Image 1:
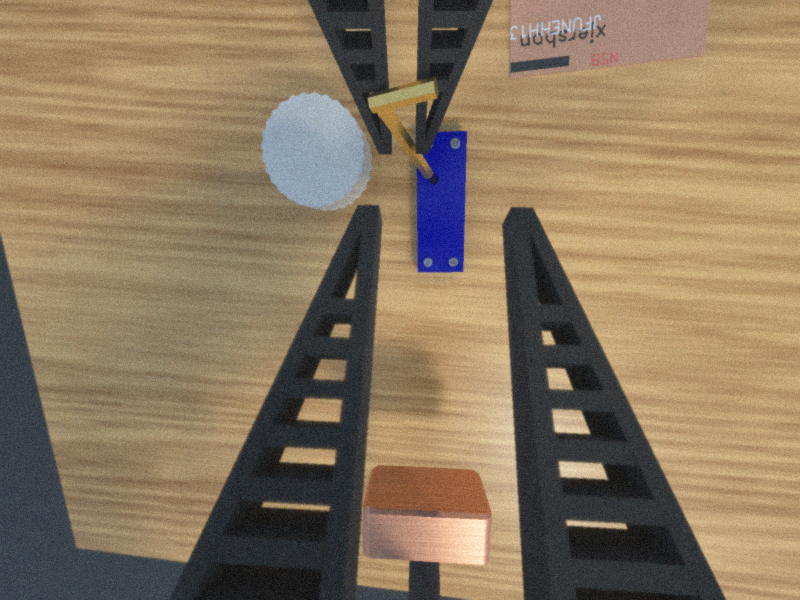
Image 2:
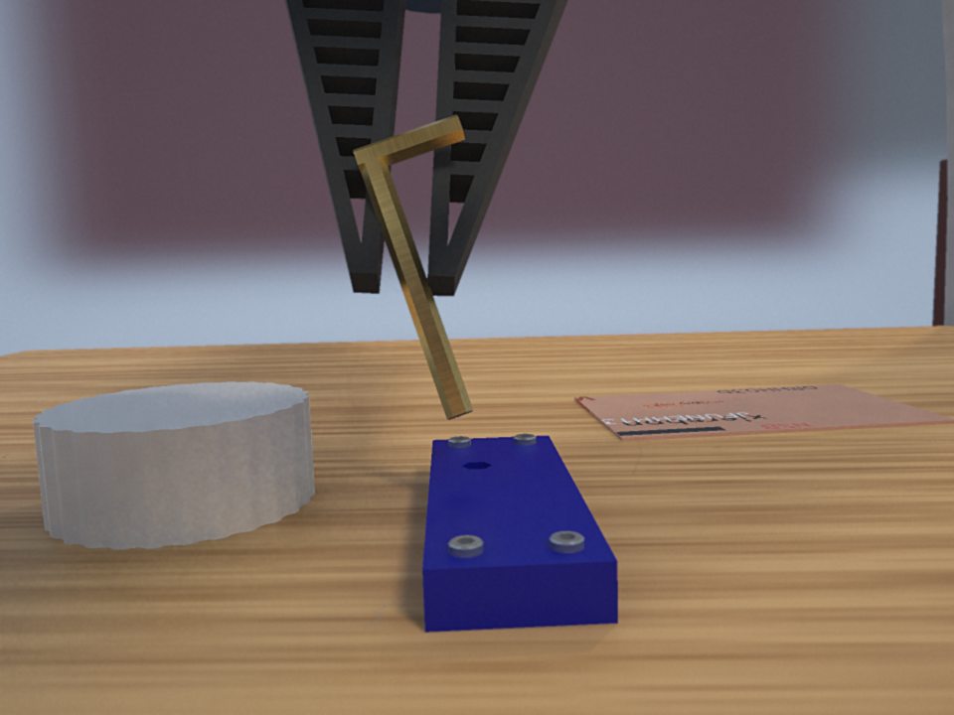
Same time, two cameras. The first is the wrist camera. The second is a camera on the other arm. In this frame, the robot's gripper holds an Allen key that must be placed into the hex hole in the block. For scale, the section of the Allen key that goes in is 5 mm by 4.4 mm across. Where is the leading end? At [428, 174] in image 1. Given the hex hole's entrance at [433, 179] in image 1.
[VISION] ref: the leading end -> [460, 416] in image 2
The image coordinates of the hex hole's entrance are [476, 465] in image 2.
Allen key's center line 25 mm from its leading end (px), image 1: [409, 146]
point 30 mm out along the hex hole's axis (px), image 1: [435, 163]
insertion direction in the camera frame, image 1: [0.07, -0.21, 0.97]
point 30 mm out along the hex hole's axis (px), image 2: [471, 299]
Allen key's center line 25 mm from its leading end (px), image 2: [415, 286]
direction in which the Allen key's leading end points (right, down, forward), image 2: [0.33, 0.94, -0.08]
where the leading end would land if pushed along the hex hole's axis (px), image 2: [462, 465]
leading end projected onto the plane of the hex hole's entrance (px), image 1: [428, 178]

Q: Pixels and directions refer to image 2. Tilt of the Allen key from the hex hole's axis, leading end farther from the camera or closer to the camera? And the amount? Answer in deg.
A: 12.9° closer

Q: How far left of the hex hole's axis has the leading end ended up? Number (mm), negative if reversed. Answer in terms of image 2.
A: 3

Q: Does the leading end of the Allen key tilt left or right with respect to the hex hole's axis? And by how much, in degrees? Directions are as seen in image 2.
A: 17.4° right

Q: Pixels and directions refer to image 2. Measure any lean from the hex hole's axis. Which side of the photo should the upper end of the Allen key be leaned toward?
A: The right.

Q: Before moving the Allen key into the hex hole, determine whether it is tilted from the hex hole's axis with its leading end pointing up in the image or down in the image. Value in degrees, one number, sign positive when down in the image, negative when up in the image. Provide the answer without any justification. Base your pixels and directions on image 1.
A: 12.4

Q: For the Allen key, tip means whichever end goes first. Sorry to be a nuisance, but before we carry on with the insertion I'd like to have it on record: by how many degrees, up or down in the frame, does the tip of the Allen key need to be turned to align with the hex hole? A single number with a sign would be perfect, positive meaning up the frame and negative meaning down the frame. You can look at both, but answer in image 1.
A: +12.4°
